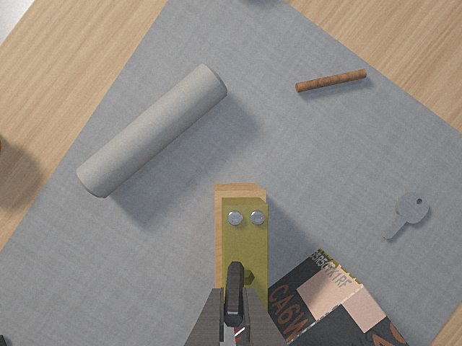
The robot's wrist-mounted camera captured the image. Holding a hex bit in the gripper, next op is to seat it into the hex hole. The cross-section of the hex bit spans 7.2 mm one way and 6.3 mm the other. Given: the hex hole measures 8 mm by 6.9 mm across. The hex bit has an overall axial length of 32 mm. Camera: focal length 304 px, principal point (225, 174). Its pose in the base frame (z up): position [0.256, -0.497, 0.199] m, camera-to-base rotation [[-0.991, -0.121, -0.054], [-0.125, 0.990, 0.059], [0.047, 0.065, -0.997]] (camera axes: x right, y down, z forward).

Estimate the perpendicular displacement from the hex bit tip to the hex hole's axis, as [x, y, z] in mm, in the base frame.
[-5.3, 5.0, 0.0]

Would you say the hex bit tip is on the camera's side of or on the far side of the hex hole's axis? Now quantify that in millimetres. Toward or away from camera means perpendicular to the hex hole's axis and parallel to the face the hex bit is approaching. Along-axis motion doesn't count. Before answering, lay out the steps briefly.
Leading end at (236, 267), hex hole at (246, 277)
Gap along the axis ≈ 1.8 mm
Pushed straight in, it lands at (235, 265)
Its miss has a component of 14.2 px towards the camera
Scale that way ≈ 2.17 px/mm
Offset = 14.2 / 2.17 = 6.5 mm
So: 6.5 mm to the camera's side

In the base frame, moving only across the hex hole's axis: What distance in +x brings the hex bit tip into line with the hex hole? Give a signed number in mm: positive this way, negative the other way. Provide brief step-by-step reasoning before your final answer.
Move right ≈ 3.1 mm, along [-0.93, -0.37, 0.00]
Move away from the camera ≈ 6.5 mm, along [-0.37, 0.93, 0.00]
x: 3.1 × -0.93 + 6.5 × -0.37 = -5.3 mm
So: -5.3

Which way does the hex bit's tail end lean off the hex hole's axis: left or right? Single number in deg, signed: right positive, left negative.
-10

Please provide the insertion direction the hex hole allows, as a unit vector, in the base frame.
[0.00, 0.00, -1.00]

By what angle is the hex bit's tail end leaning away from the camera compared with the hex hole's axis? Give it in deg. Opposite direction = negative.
11

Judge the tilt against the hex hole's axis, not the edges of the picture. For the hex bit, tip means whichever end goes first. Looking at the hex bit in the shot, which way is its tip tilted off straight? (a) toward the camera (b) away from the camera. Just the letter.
a

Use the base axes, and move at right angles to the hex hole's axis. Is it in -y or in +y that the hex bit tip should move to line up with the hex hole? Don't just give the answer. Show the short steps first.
Move right ≈ 3.1 mm, along [-0.93, -0.37, 0.00]
Move away from the camera ≈ 6.5 mm, along [-0.37, 0.93, 0.00]
y: 3.1 × -0.37 + 6.5 × 0.93 = 4.9 mm
So: +y

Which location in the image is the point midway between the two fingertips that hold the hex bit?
(233, 294)

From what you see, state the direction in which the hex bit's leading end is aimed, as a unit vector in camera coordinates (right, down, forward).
[0.07, -0.28, 0.96]

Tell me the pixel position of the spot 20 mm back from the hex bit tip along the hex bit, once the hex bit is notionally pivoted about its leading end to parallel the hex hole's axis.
(240, 286)
